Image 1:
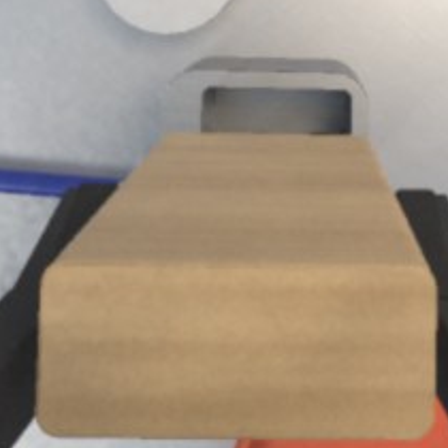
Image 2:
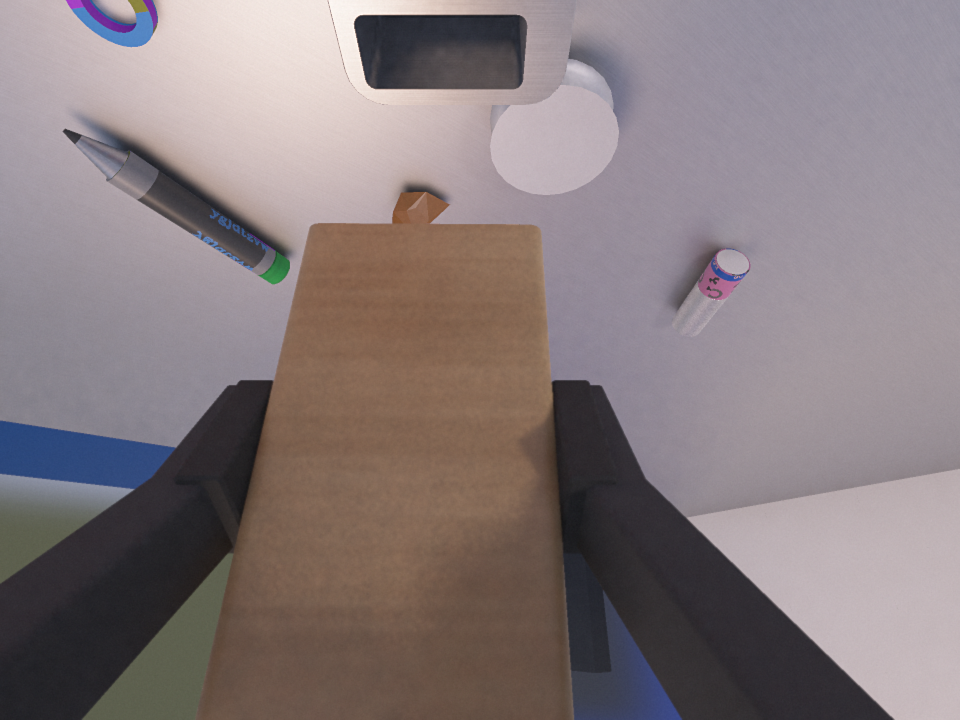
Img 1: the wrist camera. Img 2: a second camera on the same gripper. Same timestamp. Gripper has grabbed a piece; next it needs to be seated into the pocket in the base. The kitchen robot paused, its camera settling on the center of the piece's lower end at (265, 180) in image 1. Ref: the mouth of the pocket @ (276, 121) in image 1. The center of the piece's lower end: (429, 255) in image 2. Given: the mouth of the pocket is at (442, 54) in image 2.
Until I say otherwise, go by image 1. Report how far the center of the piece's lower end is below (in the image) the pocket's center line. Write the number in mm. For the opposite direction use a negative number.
0
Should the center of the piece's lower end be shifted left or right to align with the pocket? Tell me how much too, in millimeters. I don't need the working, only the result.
0 mm
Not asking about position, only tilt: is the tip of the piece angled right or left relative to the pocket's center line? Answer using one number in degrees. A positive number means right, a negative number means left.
0
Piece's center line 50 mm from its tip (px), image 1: (253, 252)
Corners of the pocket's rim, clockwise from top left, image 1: (201, 86), (352, 89), (350, 157), (199, 153)
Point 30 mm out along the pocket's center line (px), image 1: (272, 139)
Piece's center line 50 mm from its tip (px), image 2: (412, 471)
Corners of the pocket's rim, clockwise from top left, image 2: (351, 14), (528, 14), (522, 89), (367, 89)
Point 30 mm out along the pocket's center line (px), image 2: (438, 118)
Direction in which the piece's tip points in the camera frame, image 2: [0.01, -0.88, 0.47]
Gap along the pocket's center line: 79 mm
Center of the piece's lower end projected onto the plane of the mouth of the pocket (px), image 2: (442, 54)
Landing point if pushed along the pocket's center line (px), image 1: (276, 121)
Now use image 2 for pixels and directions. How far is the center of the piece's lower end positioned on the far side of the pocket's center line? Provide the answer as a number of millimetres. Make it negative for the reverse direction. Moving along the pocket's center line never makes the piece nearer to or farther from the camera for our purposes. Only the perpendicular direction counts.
0
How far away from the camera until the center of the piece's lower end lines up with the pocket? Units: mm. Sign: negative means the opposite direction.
0
